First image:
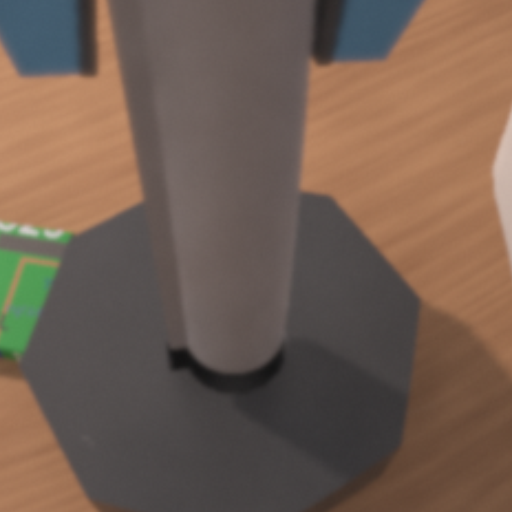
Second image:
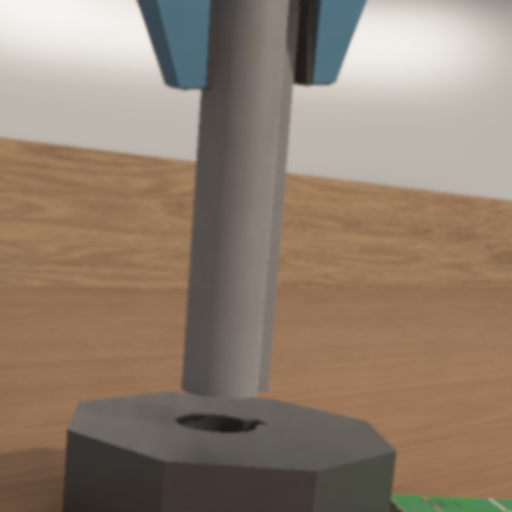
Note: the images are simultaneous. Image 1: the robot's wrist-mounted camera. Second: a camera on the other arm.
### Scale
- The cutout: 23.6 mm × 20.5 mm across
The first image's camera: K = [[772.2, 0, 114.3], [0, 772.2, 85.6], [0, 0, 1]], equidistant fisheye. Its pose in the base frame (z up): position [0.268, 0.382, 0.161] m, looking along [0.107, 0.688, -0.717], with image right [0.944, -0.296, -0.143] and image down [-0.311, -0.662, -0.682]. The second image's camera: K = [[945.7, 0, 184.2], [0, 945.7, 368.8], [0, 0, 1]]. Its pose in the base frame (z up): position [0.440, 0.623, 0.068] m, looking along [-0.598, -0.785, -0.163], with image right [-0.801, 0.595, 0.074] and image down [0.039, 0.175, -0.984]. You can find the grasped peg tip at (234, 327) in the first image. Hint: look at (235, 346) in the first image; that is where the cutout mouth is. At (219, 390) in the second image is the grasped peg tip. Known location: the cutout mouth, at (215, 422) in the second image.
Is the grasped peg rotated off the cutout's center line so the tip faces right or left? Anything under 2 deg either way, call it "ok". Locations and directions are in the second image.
ok
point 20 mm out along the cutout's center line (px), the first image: (233, 301)
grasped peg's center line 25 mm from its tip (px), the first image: (233, 263)
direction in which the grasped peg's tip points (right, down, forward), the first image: [0.13, 0.68, 0.72]
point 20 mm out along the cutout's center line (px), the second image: (222, 345)
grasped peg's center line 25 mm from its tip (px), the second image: (226, 291)
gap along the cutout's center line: 0.8 cm
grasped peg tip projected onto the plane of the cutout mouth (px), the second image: (216, 423)
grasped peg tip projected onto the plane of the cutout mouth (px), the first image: (235, 344)
